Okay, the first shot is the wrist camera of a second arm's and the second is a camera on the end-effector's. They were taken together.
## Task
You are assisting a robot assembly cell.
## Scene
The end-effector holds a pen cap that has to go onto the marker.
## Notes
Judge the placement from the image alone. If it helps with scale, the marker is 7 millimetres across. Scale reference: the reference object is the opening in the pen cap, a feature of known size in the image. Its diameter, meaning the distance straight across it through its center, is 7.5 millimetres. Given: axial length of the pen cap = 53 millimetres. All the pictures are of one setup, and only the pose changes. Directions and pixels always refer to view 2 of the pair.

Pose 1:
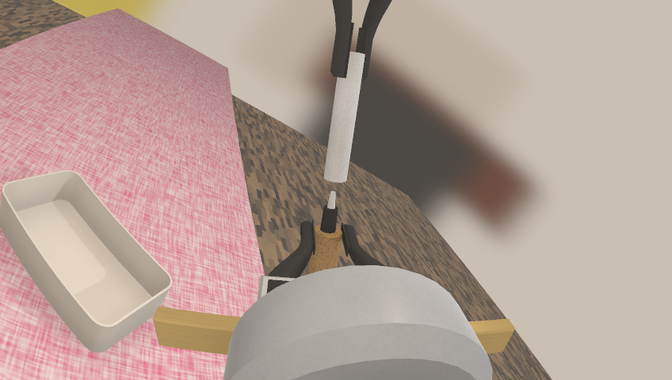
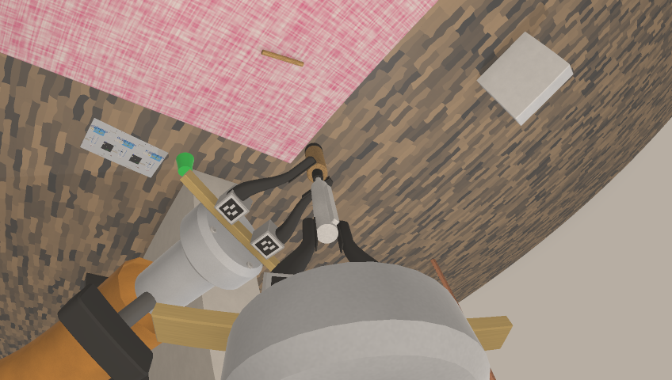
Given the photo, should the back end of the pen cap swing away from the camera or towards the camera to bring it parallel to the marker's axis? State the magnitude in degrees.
0 degrees

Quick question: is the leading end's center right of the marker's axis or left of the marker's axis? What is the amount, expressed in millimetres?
0 mm

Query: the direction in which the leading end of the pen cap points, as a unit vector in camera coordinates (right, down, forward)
[-0.10, -0.38, 0.92]

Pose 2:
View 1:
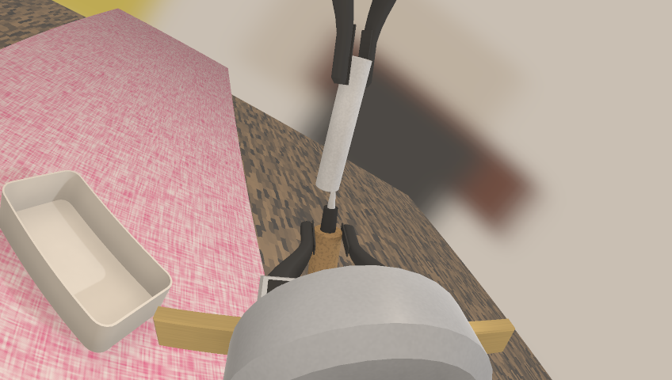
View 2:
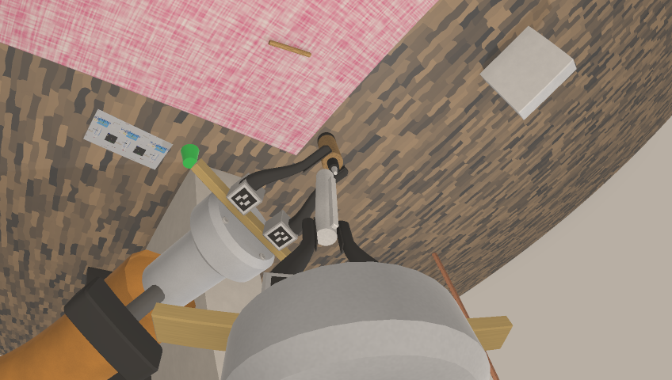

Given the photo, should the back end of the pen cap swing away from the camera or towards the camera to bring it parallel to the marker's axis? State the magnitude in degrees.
towards, 8 degrees

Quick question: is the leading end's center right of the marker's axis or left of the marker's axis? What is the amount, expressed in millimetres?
left, 6 mm

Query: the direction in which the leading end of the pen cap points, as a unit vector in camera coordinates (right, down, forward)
[-0.03, -0.53, 0.85]

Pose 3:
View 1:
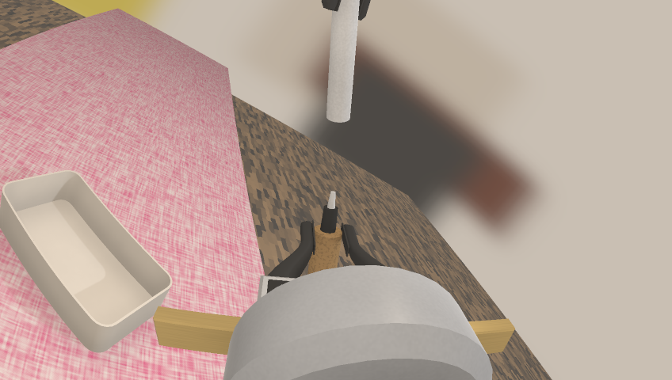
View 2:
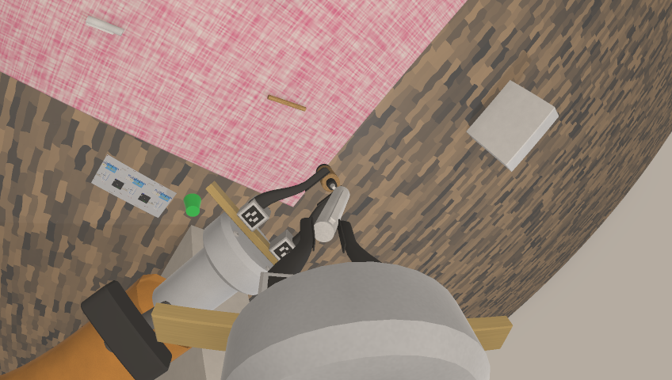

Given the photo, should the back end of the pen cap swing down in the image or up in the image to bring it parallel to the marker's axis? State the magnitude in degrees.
up, 5 degrees

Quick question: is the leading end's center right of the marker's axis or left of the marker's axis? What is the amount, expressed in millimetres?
0 mm

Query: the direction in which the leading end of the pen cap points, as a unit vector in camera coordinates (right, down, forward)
[0.16, -0.30, 0.94]
